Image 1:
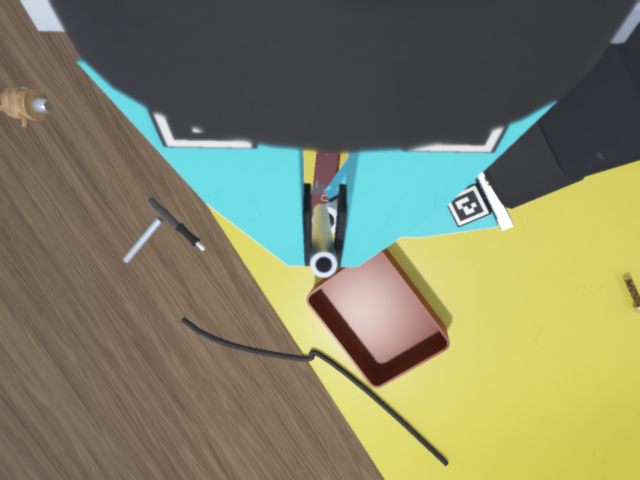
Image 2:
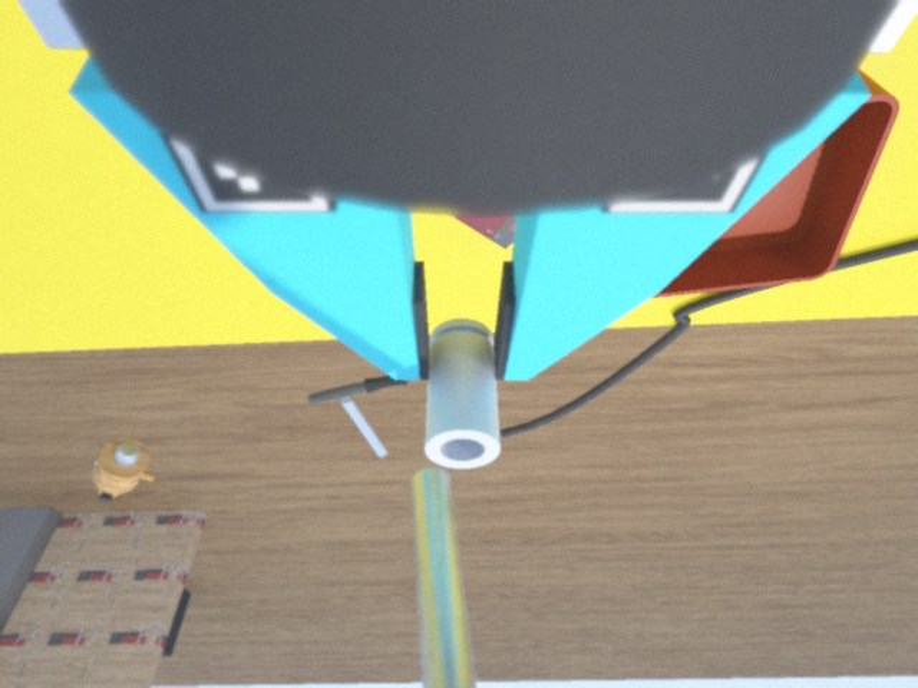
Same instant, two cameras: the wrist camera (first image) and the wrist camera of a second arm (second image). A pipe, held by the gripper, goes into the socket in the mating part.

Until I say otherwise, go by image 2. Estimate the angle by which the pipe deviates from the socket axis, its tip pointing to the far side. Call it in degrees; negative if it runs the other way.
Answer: 14
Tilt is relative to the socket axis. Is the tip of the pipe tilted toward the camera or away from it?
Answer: away
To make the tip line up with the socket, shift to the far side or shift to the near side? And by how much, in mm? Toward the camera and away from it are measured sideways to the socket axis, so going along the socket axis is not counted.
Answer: 2 mm to the far side
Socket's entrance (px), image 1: (326, 220)
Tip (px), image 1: (320, 211)
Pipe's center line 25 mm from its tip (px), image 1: (321, 219)
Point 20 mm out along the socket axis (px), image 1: (316, 228)
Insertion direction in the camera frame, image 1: [0.25, -0.23, 0.94]
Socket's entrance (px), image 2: (462, 450)
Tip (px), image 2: (430, 481)
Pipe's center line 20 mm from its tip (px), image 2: (439, 575)
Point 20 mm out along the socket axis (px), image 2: (463, 546)
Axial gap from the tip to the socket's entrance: 8 mm
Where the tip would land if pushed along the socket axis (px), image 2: (431, 443)
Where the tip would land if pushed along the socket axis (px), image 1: (324, 208)
